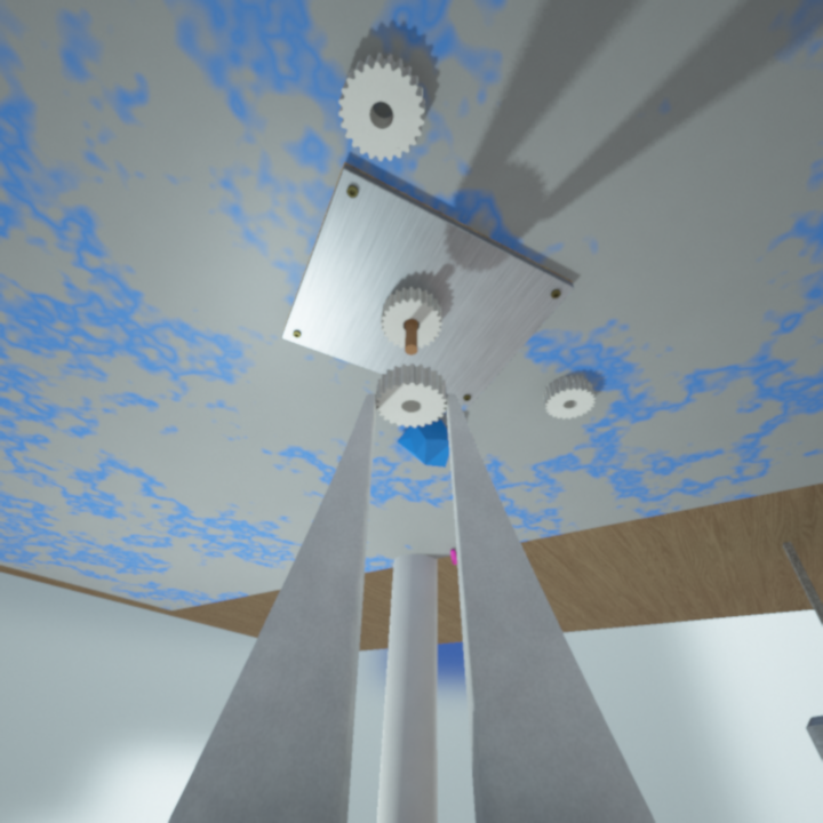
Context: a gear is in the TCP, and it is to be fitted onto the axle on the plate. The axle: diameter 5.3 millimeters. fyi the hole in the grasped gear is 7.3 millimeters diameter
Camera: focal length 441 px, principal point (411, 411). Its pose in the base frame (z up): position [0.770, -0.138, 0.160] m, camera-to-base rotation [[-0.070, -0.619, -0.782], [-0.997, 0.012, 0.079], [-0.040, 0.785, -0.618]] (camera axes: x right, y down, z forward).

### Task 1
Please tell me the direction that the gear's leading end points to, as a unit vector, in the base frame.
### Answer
[0.01, 0.03, -1.00]

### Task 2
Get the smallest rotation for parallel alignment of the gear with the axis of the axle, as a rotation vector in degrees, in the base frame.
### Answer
[1, 5, 0]

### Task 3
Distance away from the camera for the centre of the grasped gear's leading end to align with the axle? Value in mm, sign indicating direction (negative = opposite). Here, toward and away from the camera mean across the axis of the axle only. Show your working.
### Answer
Leading end at (411, 387), axle at (411, 350)
Gap along the axis ≈ 18.4 mm
Pushed straight on, it lands at (411, 355)
Its miss has a component of 5.1 px away from the camera
Scale that way ≈ 1.96 px/mm
Offset = 5.1 / 1.96 = 2.6 mm
Answer: -2.6

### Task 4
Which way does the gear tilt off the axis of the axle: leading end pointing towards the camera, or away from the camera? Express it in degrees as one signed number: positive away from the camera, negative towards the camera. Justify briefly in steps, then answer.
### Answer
If it were straight, the gear would be seen about 44° from end-on
It's seen about 49° from end-on
Its back end leans 49 - 44 = 5° away from the camera, so its leading end points towards the camera
Answer: -5

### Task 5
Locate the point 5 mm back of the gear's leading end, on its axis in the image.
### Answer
(411, 397)

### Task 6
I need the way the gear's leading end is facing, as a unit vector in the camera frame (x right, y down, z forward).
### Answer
[0.01, -0.79, 0.61]

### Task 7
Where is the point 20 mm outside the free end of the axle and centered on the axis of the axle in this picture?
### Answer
(411, 385)

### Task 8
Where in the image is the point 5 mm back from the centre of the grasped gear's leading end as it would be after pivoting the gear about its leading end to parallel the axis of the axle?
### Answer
(411, 397)
